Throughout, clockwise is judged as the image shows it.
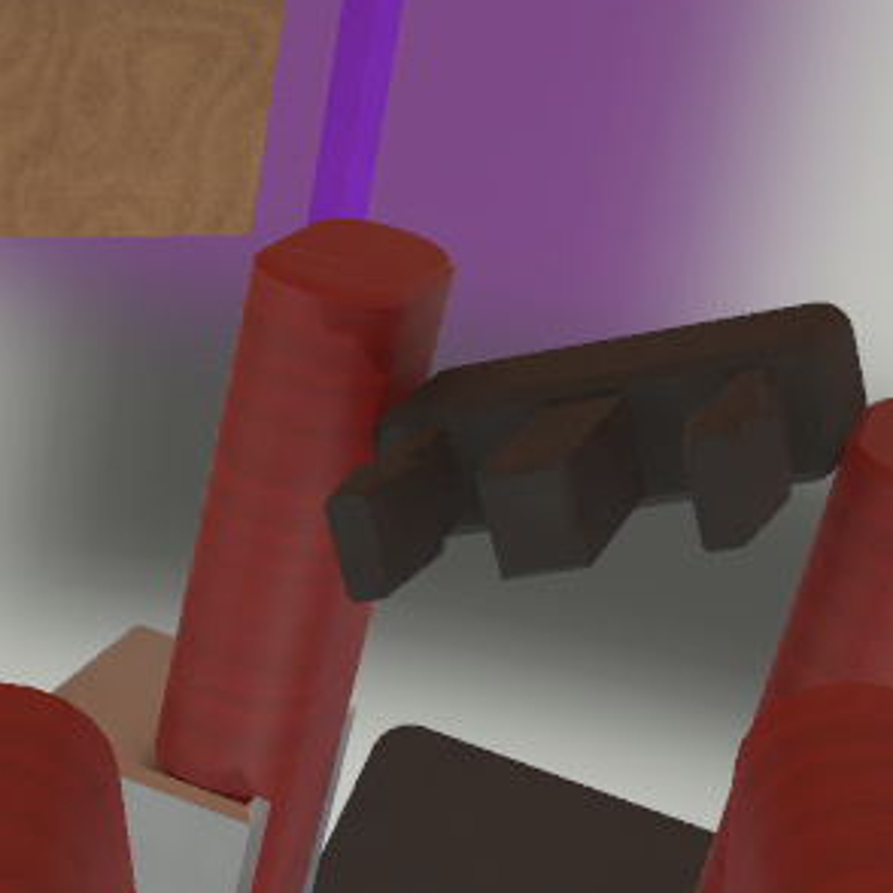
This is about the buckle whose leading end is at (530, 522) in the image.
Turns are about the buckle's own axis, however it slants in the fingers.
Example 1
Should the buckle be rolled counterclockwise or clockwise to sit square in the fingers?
clockwise
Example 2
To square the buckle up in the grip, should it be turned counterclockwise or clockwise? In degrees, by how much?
28° clockwise
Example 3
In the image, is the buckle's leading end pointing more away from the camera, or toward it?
toward
